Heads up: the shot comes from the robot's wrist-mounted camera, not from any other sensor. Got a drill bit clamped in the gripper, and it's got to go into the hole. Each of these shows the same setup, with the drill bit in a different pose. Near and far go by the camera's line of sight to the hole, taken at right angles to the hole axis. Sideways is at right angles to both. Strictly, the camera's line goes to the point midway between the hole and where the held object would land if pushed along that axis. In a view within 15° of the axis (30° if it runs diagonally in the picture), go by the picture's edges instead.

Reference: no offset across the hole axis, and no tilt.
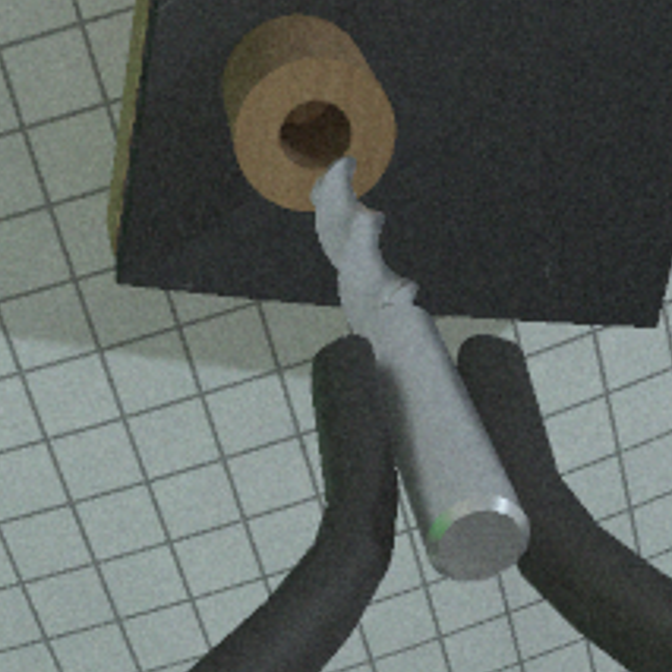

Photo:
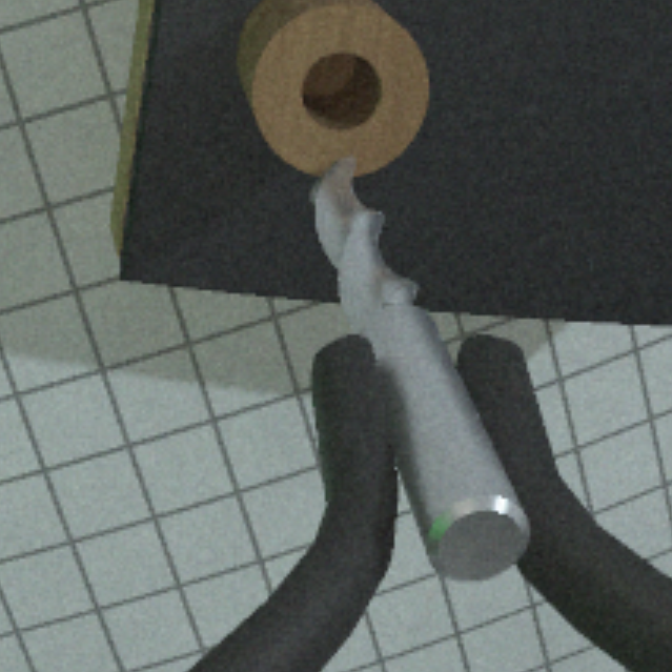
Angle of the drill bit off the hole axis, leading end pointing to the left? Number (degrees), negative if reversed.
-2
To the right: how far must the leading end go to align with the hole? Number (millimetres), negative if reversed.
6.6

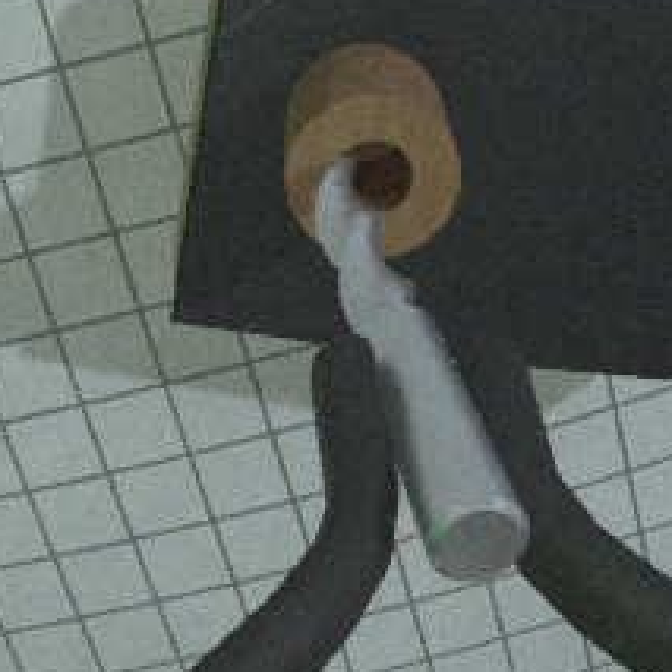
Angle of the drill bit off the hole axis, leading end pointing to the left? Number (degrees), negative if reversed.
6
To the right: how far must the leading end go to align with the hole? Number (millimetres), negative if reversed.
5.1

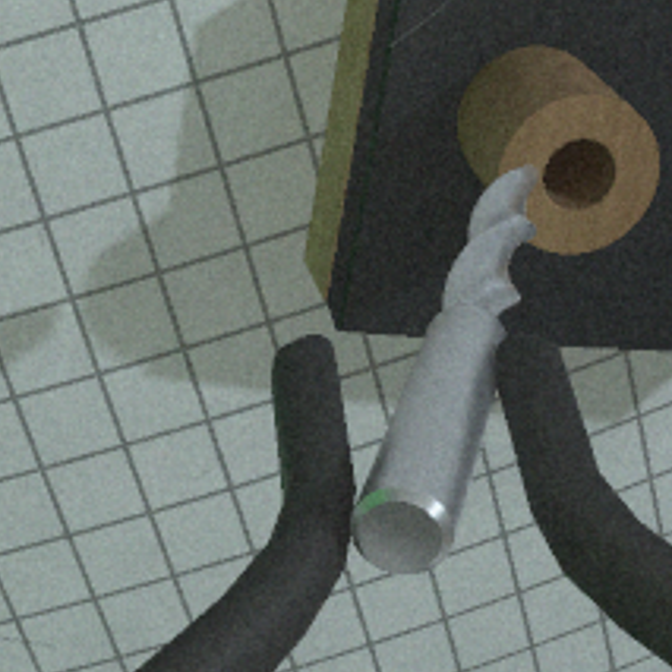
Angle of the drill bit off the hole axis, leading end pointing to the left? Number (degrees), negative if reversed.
-20
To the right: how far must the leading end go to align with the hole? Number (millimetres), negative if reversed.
10.3

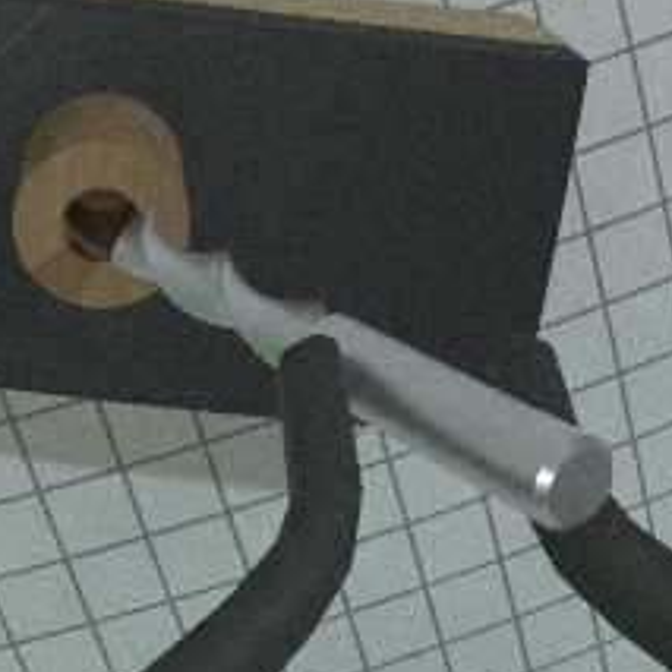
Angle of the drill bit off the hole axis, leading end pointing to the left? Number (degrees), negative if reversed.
23
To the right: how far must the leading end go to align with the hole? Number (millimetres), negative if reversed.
-4.0

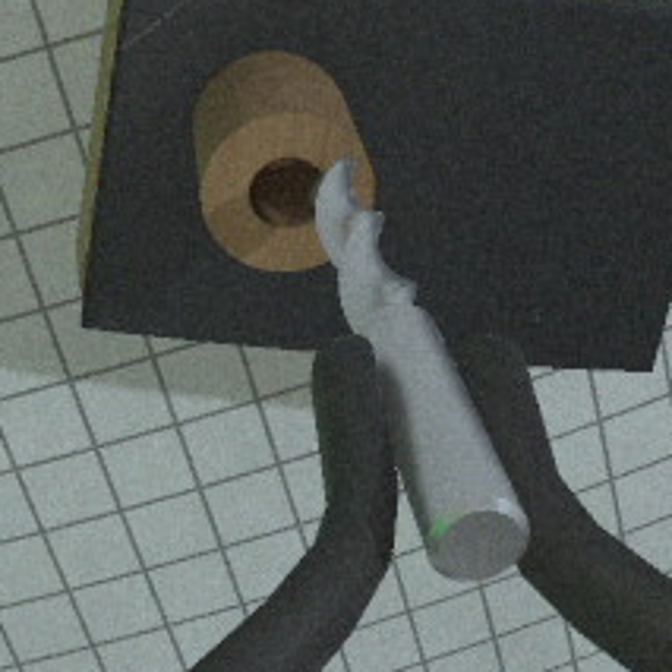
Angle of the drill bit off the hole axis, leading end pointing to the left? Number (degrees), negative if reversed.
1
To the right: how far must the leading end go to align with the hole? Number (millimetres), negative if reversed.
-6.0

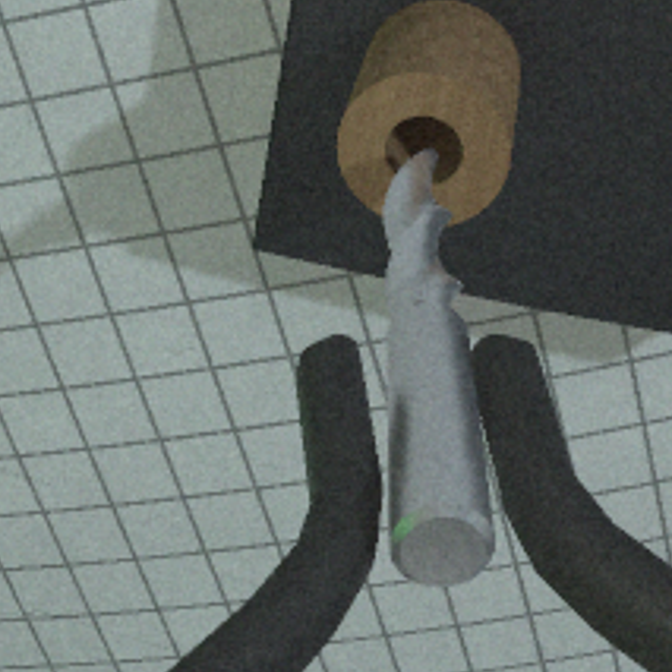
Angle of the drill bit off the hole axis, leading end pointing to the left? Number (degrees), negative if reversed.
6
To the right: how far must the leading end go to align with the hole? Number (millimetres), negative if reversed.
0.5

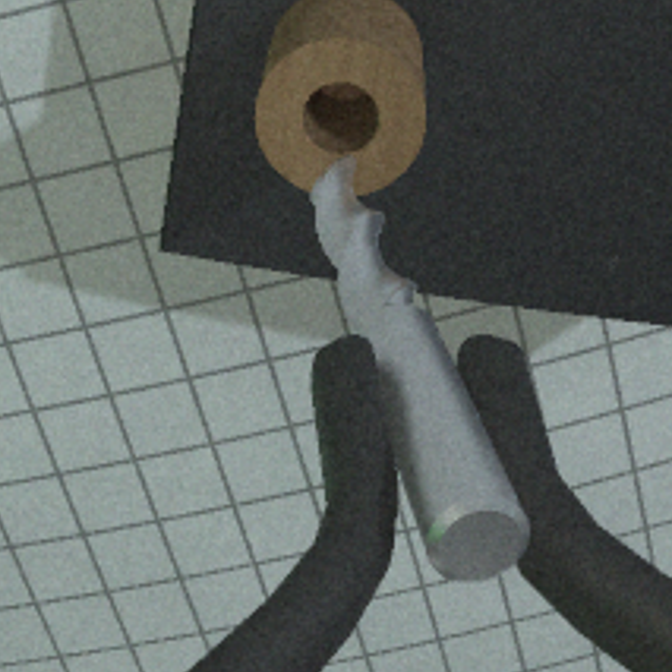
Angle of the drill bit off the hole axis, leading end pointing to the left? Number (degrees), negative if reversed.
9
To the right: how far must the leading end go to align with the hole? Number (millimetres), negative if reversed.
0.2
